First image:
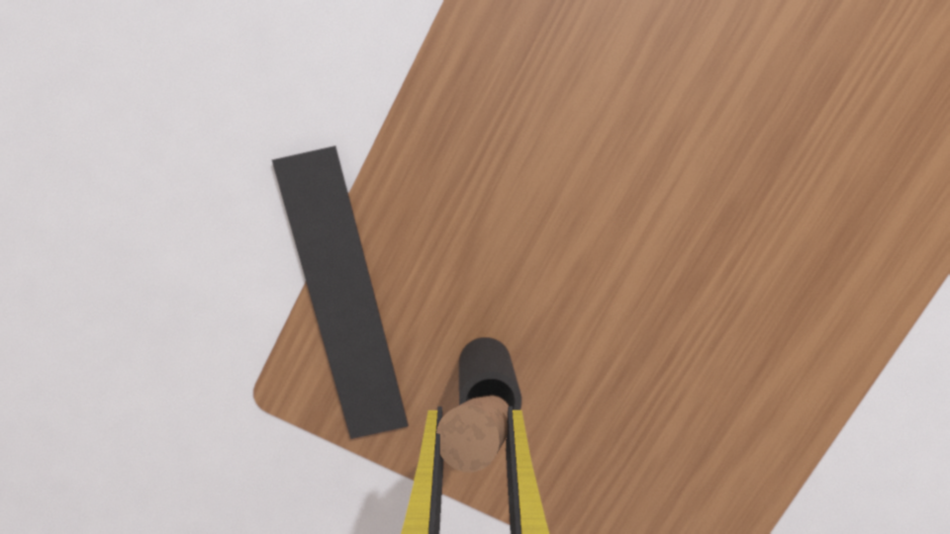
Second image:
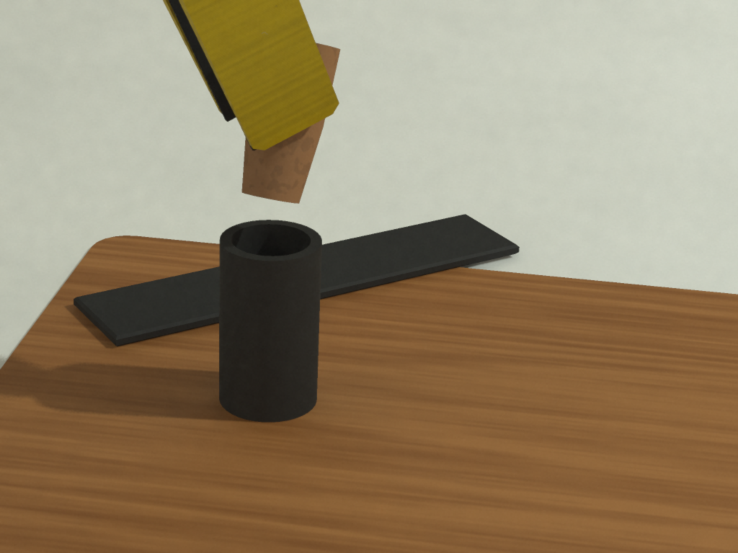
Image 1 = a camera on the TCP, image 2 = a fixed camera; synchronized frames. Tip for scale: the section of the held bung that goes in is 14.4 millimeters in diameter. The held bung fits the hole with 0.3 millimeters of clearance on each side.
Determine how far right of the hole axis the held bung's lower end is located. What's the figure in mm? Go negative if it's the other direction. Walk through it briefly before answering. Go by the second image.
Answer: Leading end at [270, 197], hole at [270, 239]
Gap along the axis ≈ 8.6 mm
Pushed straight in, it lands at [269, 239]
Its miss has a component of 1.2 px left
Scale that way ≈ 5.32 px/mm
Offset = 1.2 / 5.32 = 0.2 mm
=> -0.2

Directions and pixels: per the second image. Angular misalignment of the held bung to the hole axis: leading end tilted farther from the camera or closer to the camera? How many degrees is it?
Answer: 19° closer
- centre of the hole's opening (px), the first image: [490, 401]
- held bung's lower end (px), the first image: [492, 415]
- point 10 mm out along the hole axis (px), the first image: [492, 416]
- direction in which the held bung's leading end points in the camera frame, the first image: [0.23, 0.09, 0.97]
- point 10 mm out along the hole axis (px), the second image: [271, 190]
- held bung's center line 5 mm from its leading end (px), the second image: [275, 171]
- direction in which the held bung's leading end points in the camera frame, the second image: [-0.19, 0.98, 0.09]
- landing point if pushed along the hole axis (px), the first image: [490, 402]
